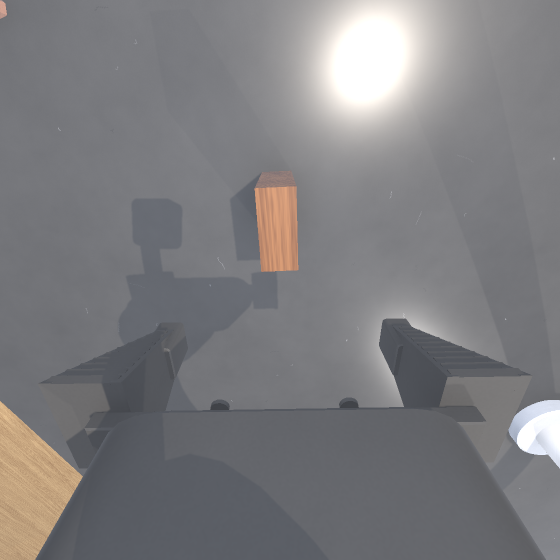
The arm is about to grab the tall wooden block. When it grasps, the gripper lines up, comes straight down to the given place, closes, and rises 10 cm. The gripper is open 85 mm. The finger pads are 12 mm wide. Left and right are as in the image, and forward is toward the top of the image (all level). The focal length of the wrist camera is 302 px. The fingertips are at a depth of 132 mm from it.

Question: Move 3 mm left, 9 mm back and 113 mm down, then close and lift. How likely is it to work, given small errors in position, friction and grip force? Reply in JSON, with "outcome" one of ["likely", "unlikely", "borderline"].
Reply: {"outcome": "likely"}

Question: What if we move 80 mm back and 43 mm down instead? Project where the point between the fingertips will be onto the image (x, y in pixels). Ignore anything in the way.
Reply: (281, 393)

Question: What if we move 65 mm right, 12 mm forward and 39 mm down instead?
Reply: (401, 273)

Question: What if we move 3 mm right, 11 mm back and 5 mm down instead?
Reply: (288, 348)

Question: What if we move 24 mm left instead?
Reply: (227, 334)

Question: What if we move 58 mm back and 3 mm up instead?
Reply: (282, 431)

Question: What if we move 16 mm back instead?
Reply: (282, 363)

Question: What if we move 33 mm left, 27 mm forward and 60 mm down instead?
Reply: (224, 233)

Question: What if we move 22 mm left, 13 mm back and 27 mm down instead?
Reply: (241, 325)
